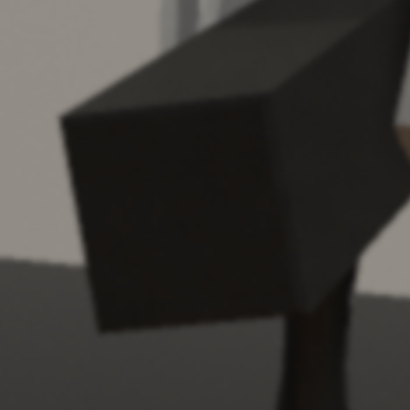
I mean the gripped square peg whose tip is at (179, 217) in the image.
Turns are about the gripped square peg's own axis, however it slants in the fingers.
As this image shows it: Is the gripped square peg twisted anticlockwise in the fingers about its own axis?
Yes
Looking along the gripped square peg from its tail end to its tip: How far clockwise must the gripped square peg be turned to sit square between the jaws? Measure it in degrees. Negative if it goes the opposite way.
-11
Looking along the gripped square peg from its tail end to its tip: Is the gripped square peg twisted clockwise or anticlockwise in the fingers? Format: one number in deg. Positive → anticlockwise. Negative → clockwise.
-11
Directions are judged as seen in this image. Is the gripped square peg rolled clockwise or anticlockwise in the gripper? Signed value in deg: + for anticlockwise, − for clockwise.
11
